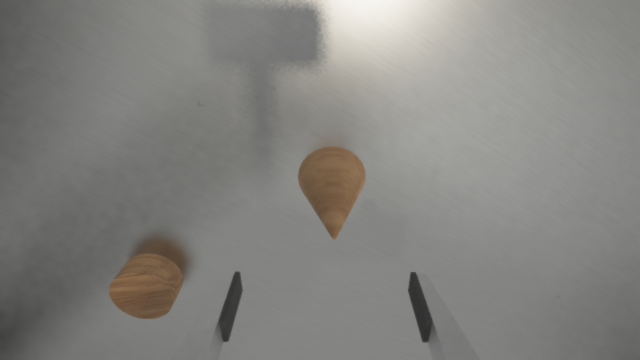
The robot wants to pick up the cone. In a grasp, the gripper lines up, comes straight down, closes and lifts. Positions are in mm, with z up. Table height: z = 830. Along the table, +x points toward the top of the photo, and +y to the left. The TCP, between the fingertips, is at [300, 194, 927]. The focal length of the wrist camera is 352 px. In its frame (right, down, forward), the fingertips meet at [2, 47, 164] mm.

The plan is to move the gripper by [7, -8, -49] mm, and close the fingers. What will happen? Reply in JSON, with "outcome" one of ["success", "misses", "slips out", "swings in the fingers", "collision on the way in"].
{"outcome": "success"}
